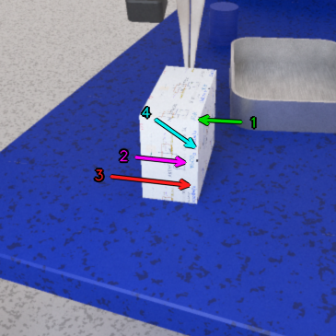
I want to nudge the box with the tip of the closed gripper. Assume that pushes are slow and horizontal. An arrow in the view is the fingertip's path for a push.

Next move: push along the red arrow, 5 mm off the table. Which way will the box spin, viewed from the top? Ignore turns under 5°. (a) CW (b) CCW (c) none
b
